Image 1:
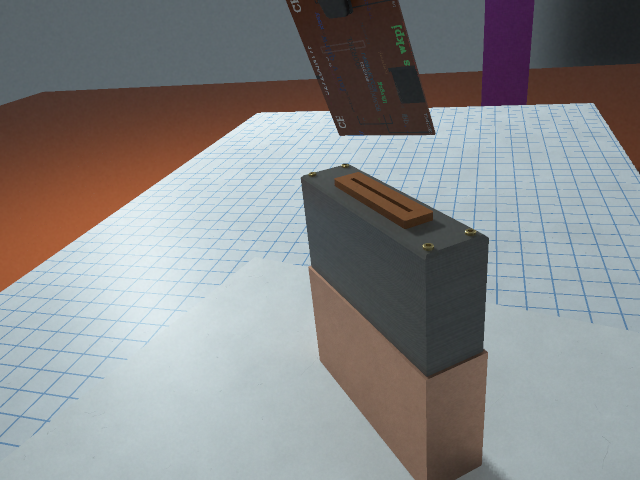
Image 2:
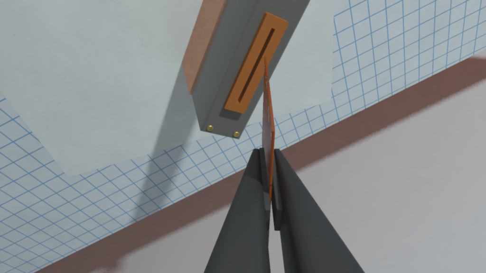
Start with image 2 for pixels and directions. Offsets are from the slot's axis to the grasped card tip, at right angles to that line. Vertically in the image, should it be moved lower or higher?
Higher

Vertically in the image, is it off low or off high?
Low

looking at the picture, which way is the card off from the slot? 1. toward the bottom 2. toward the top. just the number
1

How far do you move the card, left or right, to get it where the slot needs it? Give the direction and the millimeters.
3.4 mm right

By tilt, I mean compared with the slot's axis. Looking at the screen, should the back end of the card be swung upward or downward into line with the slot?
downward

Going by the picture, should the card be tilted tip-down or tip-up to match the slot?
tip-up

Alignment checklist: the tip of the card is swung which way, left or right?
right

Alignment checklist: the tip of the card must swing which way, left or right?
left

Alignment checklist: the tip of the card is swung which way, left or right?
right

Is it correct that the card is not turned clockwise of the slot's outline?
Yes
